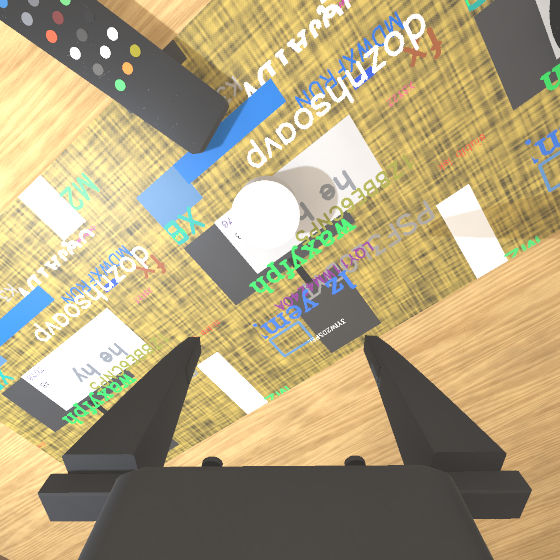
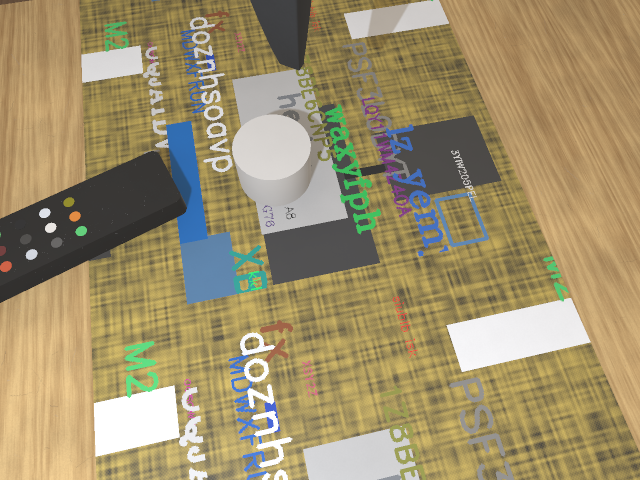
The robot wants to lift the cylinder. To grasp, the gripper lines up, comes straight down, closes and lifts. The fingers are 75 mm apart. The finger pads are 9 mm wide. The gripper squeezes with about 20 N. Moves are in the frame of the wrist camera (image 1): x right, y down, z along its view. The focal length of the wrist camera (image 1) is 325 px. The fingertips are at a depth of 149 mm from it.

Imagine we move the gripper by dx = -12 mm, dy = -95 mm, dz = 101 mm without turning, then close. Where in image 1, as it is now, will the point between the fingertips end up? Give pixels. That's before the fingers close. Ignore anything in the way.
(265, 194)

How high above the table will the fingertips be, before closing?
20 mm

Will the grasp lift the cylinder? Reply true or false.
true
